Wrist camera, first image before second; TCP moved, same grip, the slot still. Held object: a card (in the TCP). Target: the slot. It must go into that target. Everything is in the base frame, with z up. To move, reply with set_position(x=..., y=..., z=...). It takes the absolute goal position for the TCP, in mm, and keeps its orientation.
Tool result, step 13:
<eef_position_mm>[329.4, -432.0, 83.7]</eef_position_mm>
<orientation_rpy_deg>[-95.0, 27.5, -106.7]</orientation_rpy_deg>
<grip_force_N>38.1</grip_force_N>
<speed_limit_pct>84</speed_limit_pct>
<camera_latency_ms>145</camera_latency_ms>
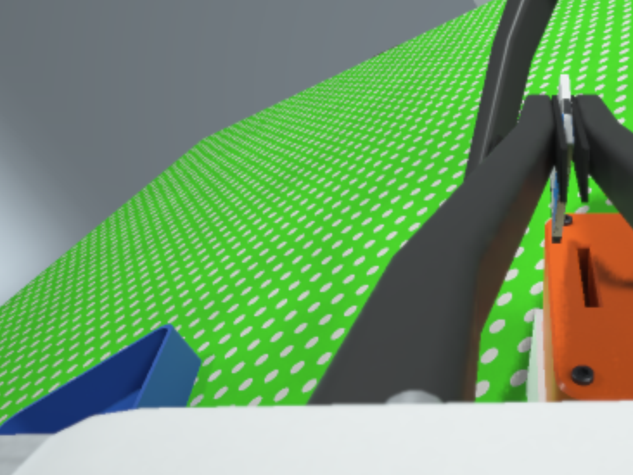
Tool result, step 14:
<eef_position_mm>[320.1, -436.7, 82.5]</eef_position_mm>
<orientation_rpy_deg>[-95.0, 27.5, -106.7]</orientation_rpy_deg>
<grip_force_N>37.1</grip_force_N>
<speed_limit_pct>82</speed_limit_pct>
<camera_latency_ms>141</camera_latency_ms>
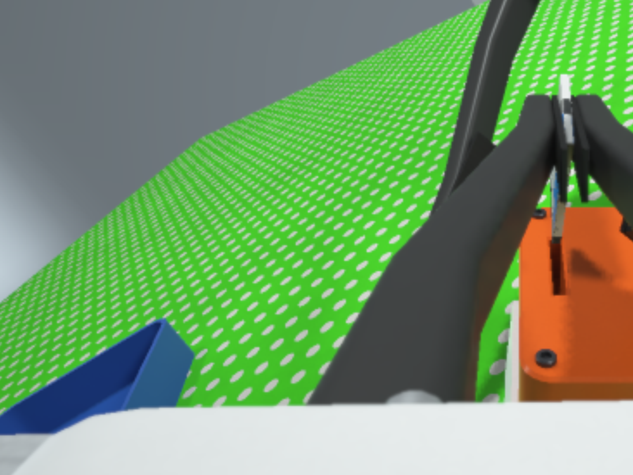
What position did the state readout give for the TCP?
[320.1, -436.7, 82.5]

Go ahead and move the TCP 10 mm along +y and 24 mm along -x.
set_position(x=296.1, y=-426.7, z=82.5)

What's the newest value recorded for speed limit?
82%
